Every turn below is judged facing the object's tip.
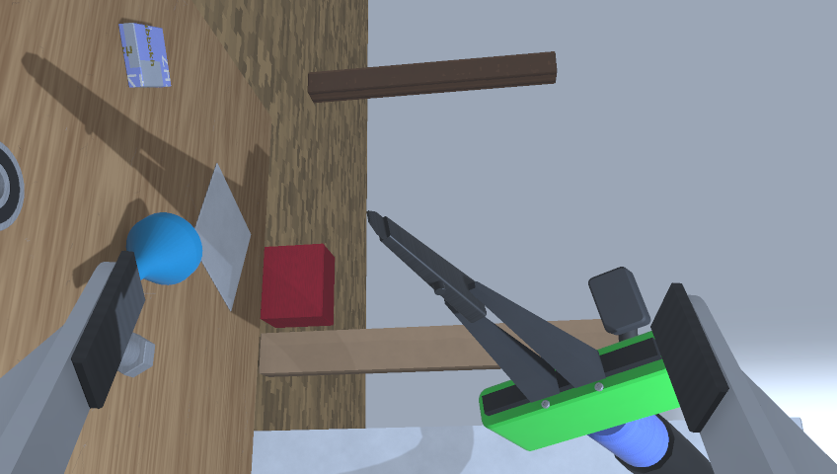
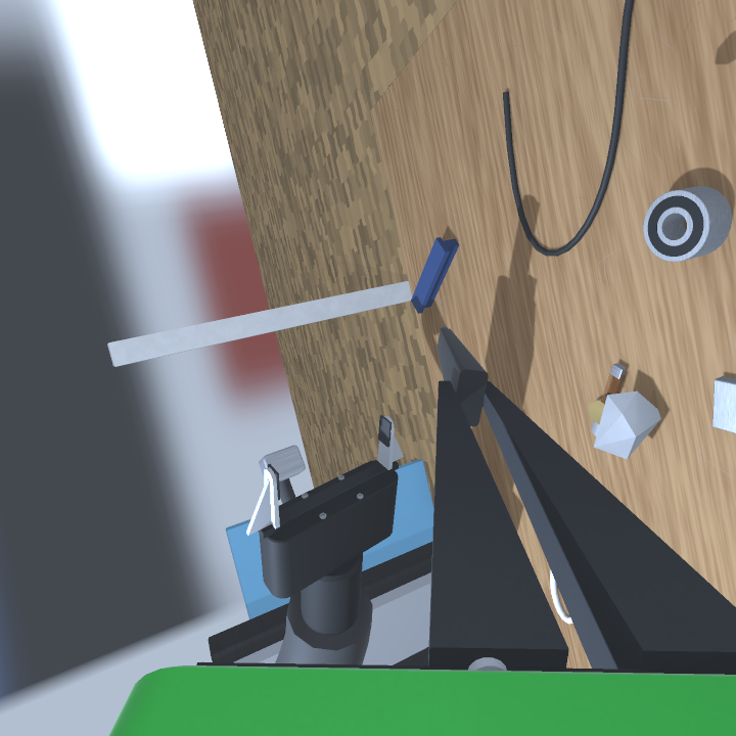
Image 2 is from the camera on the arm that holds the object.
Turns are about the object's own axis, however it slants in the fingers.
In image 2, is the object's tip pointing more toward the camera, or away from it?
away

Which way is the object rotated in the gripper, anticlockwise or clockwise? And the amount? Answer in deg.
anticlockwise, 7°
